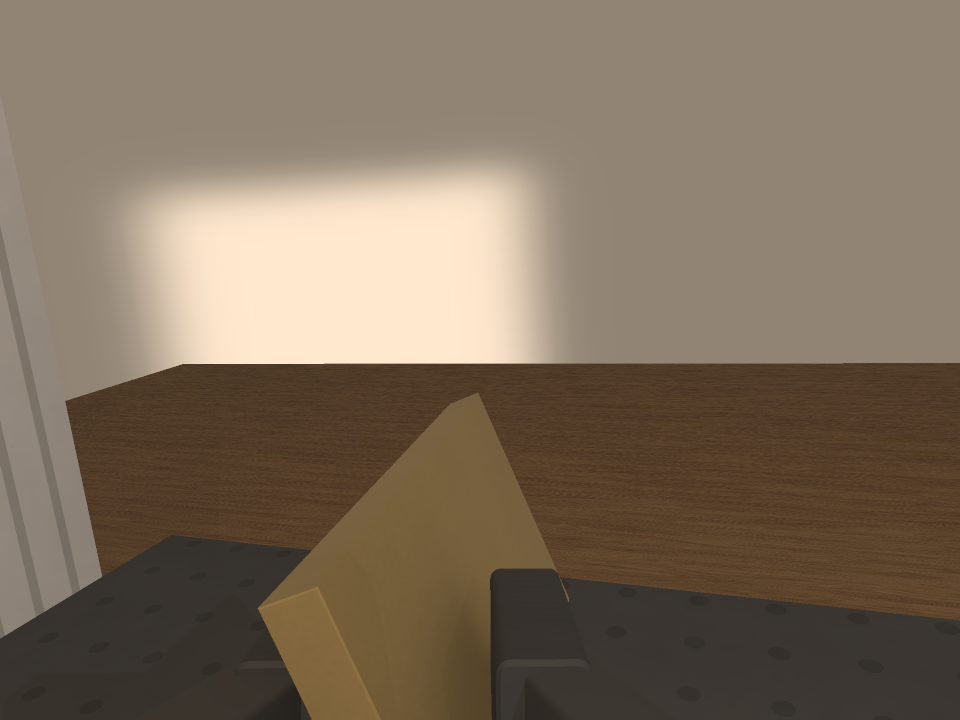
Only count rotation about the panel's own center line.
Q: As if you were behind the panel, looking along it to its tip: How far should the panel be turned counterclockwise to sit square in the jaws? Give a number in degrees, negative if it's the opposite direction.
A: -24
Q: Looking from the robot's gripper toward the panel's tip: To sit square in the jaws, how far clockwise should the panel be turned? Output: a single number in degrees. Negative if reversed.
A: 24
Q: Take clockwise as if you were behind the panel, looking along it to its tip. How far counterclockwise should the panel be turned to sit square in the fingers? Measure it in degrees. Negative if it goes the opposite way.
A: -24
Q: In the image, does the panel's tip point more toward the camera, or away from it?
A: away
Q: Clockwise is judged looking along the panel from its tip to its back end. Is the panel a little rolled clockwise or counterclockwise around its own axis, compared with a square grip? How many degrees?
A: 24° clockwise
